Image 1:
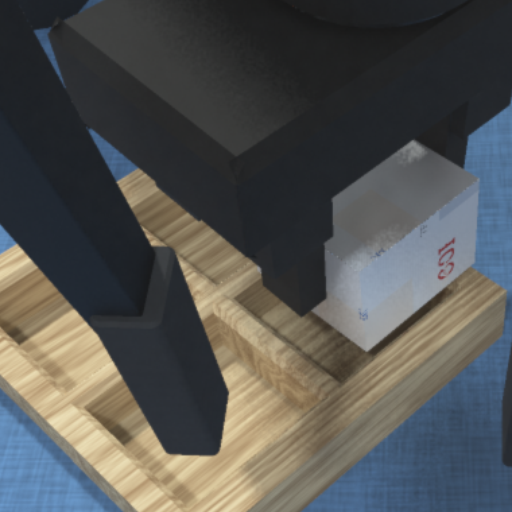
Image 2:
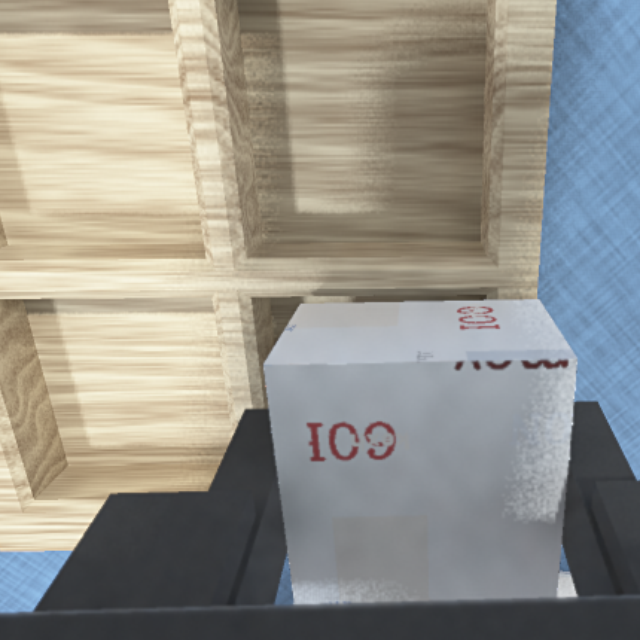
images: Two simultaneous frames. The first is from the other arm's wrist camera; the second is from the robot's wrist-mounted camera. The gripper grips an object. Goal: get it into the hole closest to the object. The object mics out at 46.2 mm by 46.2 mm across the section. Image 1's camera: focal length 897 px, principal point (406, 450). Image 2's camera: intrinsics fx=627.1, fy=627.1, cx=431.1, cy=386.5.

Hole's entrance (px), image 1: (342, 290)
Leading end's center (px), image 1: (366, 266)
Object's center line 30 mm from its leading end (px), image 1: (359, 189)
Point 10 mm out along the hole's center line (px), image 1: (339, 266)
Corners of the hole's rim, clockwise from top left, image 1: (231, 293), (344, 212), (453, 287), (340, 379)
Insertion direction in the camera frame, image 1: [0.02, 0.53, 0.85]
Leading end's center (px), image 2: (422, 408)
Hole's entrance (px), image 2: (373, 406)
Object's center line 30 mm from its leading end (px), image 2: (423, 487)
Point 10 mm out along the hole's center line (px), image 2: (369, 428)
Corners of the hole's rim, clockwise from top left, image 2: (248, 299), (487, 297), (480, 498), (273, 501)
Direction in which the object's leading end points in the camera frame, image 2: [-0.02, -0.40, 0.92]
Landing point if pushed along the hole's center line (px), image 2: (422, 405)
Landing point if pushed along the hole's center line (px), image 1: (366, 271)
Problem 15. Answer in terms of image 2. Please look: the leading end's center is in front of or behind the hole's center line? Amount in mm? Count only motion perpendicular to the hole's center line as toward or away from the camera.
In front, 1.1 mm
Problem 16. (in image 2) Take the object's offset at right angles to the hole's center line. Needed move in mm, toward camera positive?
-1.1 mm
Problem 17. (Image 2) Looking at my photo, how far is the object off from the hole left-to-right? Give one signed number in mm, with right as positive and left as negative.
+10.3 mm
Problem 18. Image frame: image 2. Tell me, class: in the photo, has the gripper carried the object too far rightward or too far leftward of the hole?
It has carried it too far rightward.
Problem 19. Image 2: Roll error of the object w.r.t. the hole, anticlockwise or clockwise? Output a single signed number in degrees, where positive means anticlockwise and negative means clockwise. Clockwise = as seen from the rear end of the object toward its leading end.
+0.6
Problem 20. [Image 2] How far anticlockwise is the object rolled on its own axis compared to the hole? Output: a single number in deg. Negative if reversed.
+0.6
